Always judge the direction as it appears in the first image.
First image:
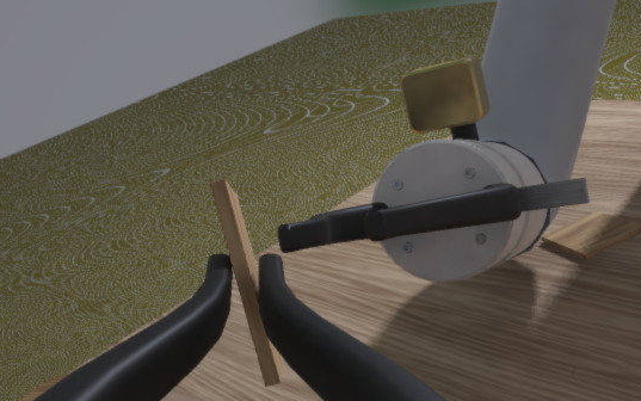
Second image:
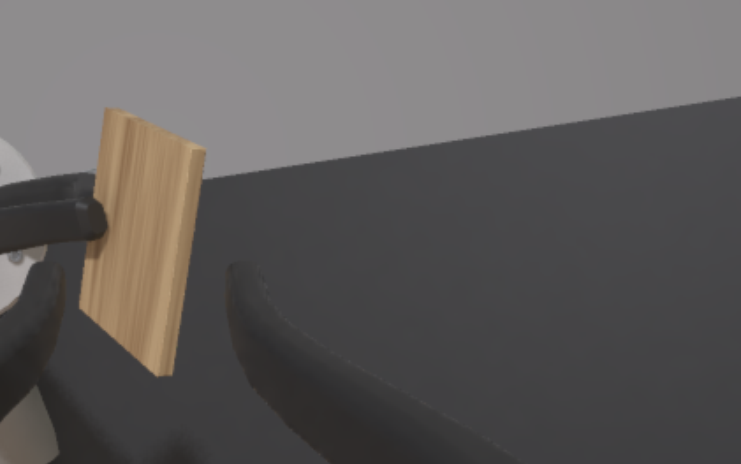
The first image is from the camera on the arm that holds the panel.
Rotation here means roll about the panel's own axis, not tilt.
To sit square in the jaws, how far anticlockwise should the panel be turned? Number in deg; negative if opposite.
-16
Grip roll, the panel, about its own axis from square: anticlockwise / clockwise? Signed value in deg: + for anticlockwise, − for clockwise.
16
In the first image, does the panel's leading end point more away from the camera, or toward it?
Away
